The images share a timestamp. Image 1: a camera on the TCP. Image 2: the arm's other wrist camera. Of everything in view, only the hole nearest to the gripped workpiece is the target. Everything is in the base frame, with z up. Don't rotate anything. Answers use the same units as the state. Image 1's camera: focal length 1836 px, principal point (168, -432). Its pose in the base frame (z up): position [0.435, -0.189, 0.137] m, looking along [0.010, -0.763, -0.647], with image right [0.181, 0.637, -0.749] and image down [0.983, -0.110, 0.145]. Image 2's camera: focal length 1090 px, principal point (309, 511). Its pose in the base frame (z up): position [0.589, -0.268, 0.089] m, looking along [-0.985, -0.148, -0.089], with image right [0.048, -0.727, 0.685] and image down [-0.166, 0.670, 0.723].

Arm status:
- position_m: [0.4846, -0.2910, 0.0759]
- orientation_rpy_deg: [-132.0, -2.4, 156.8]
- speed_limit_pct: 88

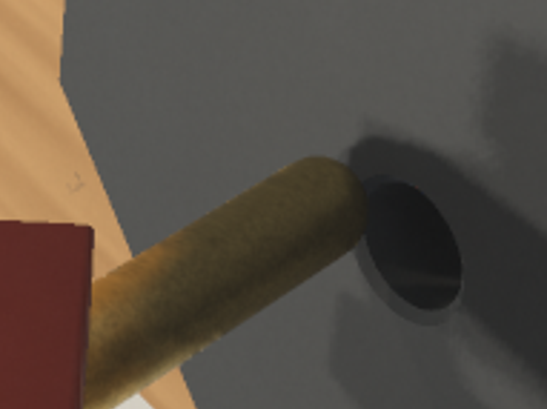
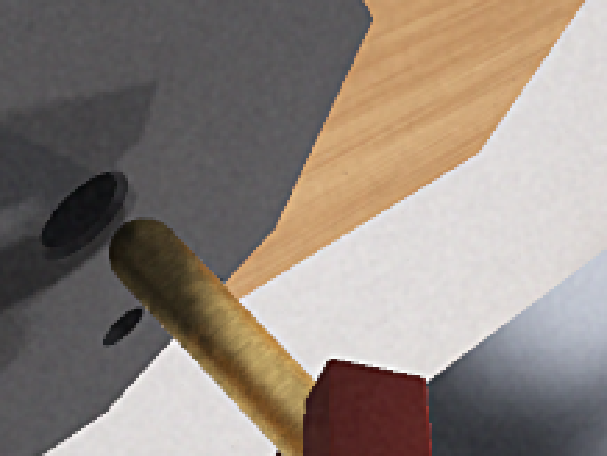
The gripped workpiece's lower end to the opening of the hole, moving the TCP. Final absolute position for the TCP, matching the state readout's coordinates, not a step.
[0.4894, -0.2882, 0.0744]

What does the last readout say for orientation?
[-132.0, -2.4, 156.8]
